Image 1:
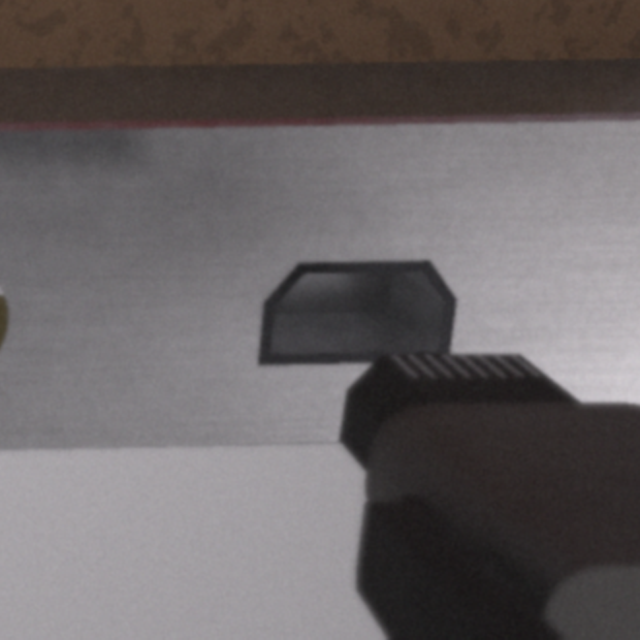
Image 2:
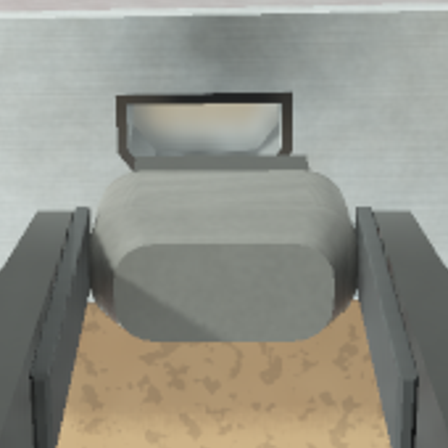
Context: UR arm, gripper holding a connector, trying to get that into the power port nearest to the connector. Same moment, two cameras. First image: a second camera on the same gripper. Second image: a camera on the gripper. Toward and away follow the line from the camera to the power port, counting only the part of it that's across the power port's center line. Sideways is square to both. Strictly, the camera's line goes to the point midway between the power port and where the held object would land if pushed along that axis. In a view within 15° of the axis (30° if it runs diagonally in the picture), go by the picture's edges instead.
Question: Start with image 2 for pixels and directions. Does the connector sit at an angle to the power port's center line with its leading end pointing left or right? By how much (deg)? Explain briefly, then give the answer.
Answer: Leading end at (221, 194)
20 mm back along its center line: (222, 265)
If it were straight, that would be at (221, 276)
The difference has a component of 1.6 px right
At about 11.65 px/mm, that's 1.6 / 11.65 = 0.1 mm
Its back end leans asin(0.1 / 20) = 0° that way
Answer: 0 deg
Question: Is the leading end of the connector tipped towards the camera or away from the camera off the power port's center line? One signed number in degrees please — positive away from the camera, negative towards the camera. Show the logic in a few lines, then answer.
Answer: If it were straight, the connector would be seen about 20° from end-on
It's seen about 17° from end-on
Its back end leans 20 - 17 = 3° towards the camera, so its leading end points away from the camera
Answer: +3
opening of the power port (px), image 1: (359, 313)
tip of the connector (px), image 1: (441, 395)
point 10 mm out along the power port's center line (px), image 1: (416, 359)
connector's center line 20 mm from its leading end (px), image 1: (609, 552)
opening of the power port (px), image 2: (204, 141)
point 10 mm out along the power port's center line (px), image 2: (203, 171)
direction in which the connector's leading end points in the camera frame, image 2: [0.03, -0.31, 0.95]
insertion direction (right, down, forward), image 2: [0.04, -0.35, 0.93]
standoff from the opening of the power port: 16.9 mm
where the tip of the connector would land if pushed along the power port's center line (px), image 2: (221, 141)
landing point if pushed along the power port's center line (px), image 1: (340, 312)
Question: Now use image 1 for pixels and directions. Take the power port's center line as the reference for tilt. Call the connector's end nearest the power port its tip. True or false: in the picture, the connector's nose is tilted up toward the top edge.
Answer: True
